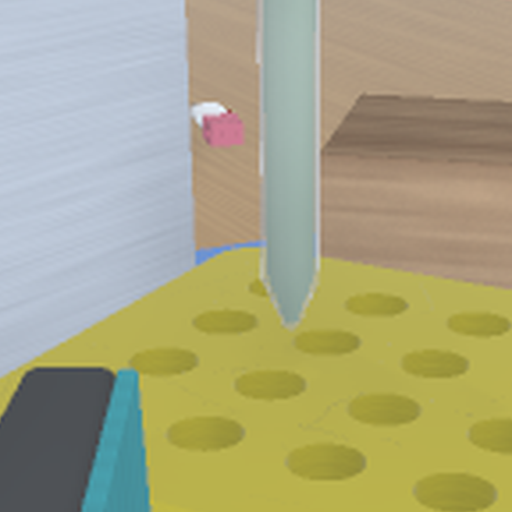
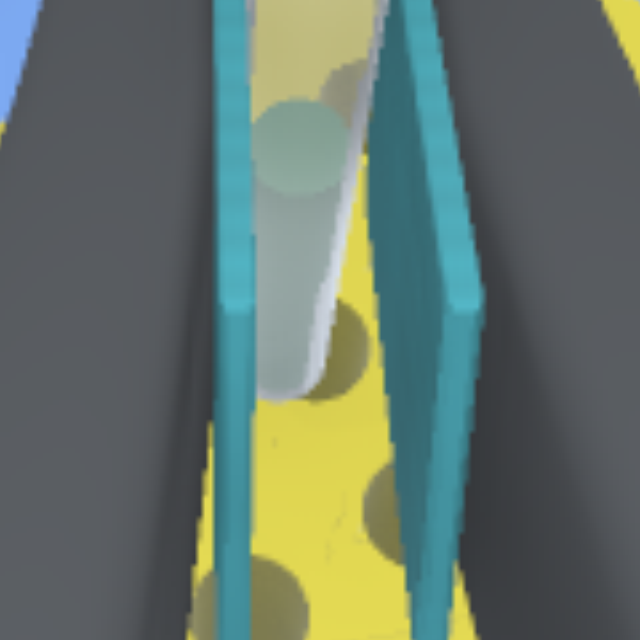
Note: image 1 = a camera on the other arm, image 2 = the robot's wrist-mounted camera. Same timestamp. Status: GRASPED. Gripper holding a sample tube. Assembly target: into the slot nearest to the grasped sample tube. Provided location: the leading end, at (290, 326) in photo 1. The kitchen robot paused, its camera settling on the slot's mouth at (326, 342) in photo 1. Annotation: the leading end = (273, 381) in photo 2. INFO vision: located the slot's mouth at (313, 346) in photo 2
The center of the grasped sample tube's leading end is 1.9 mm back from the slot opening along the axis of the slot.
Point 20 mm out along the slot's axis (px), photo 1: (327, 206)
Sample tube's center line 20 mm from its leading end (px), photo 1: (290, 190)
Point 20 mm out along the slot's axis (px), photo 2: (326, 263)
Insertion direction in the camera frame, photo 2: [0.00, 0.45, 0.90]
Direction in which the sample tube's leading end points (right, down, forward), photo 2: [0.00, 0.45, 0.90]
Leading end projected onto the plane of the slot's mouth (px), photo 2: (273, 389)
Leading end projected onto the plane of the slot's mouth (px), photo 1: (290, 339)

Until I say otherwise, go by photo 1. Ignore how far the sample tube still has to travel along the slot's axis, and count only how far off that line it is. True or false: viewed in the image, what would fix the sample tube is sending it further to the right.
True

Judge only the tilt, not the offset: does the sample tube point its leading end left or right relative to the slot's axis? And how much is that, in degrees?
0 deg

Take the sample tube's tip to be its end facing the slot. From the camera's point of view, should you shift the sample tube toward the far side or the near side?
The near side

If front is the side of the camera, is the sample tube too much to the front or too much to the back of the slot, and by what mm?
Too much to the back, 1.0 mm.
